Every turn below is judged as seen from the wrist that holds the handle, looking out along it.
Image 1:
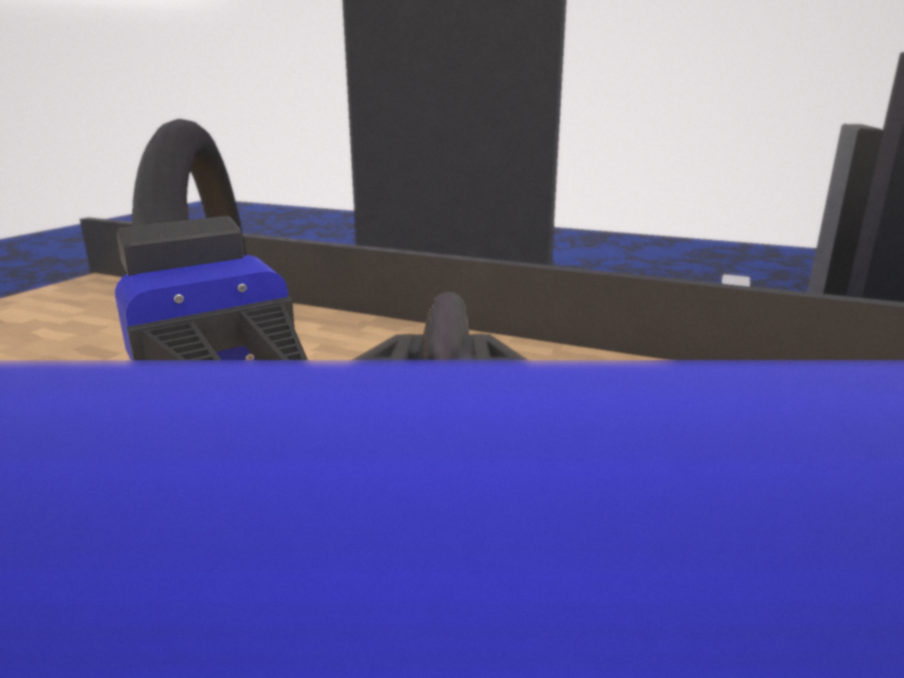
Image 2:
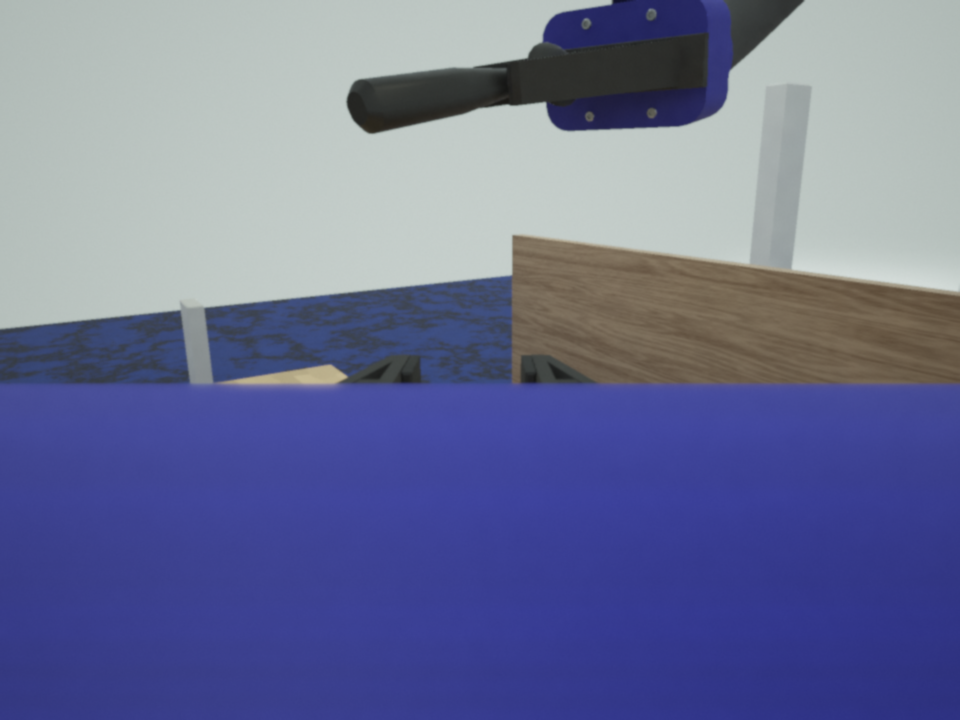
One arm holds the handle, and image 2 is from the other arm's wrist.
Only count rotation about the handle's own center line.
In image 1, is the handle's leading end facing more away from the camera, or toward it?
away
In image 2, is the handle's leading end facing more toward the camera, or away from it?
toward
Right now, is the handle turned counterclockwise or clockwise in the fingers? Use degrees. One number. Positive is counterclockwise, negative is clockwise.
-20.0
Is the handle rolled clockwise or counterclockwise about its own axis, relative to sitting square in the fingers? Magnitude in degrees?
20.0 deg clockwise
